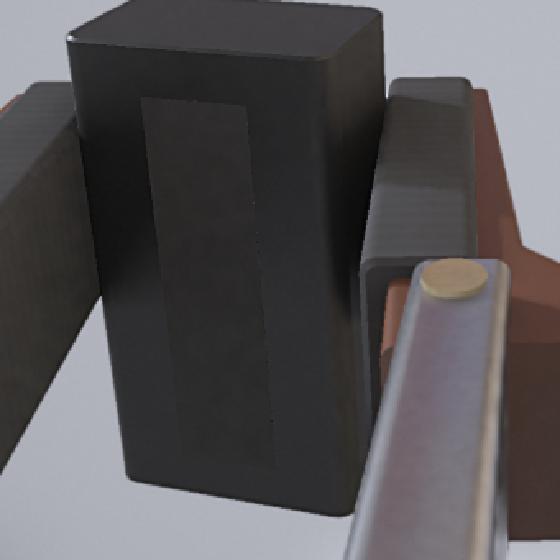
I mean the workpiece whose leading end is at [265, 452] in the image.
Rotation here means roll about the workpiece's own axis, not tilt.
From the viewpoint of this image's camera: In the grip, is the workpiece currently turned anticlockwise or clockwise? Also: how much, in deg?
15 degrees clockwise

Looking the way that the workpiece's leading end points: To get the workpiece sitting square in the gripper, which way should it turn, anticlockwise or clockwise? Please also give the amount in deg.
15 degrees anticlockwise

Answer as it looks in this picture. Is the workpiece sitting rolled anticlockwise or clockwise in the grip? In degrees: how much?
15 degrees clockwise

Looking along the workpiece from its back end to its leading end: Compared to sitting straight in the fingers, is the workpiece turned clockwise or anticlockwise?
Clockwise
